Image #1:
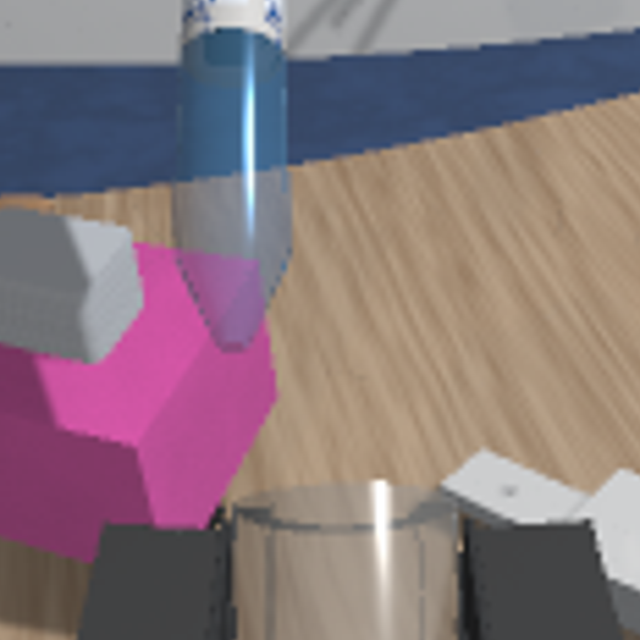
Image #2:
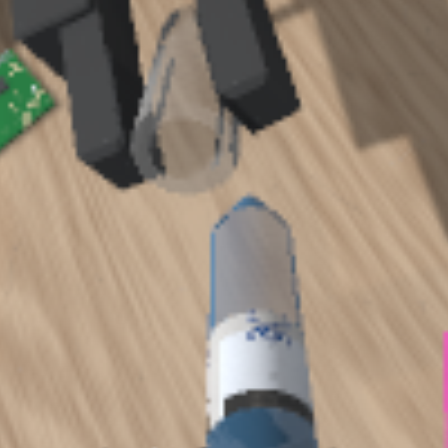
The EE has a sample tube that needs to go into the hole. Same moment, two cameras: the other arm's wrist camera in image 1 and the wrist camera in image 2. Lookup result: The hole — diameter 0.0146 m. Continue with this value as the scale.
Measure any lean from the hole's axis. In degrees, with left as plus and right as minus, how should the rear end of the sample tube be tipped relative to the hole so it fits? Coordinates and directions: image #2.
+2.2°
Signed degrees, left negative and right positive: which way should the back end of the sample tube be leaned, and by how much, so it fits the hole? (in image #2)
-2.2°
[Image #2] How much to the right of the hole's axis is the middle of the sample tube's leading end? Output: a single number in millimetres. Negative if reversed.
13.2
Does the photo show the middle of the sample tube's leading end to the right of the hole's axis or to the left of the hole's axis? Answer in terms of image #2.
Right
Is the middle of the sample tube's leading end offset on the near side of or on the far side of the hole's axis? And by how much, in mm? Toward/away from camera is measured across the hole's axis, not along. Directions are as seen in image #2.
1.7 mm to the near side
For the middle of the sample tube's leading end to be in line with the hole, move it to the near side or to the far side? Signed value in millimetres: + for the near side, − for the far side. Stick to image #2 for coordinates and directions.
-1.7
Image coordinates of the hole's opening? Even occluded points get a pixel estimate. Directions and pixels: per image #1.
(343, 510)
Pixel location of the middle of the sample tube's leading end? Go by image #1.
(232, 348)
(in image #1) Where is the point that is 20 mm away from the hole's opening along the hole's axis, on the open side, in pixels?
(339, 338)
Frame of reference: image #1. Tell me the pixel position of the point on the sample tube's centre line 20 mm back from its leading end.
(231, 201)
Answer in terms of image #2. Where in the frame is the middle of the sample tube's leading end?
(249, 202)
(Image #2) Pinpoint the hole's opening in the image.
(184, 149)
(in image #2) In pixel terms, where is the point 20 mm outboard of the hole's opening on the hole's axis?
(176, 199)
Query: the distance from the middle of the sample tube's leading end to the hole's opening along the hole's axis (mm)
21.2
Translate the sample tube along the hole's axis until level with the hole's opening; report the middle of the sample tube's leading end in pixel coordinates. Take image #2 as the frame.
(251, 149)
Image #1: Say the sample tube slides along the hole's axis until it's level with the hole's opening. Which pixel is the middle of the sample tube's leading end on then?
(227, 523)
